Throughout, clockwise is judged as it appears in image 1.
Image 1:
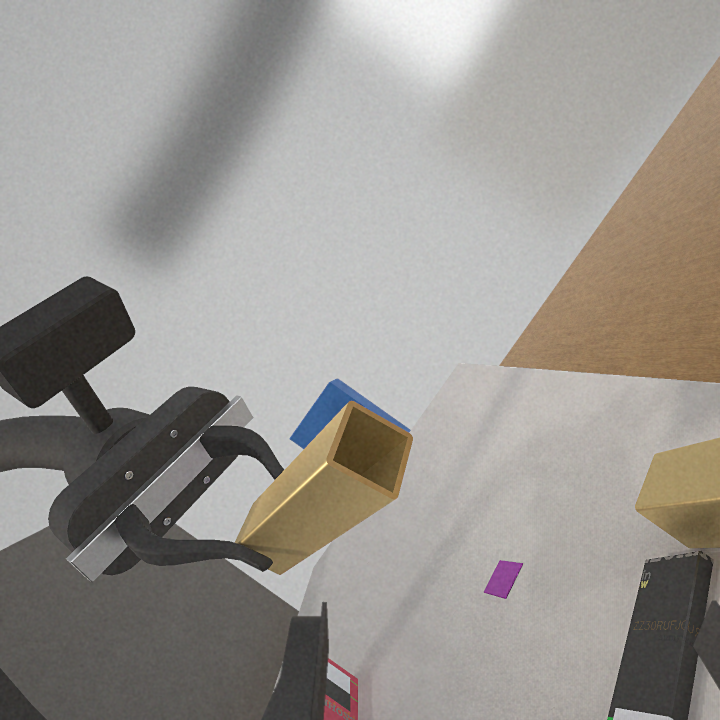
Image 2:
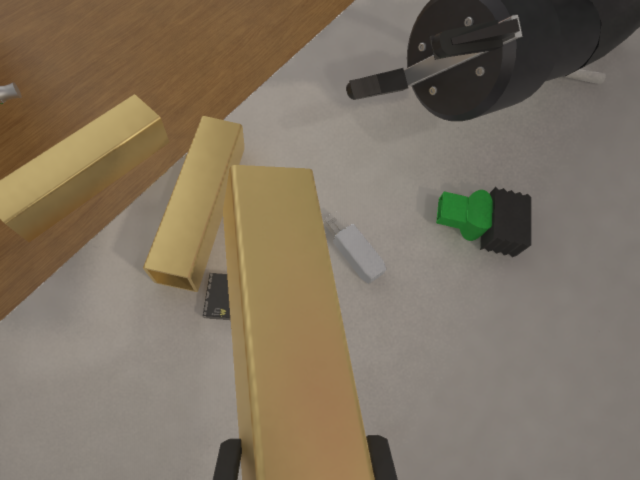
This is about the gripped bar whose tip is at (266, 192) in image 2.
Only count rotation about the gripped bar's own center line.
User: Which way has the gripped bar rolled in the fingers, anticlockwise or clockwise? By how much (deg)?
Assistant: Anticlockwise, 15°
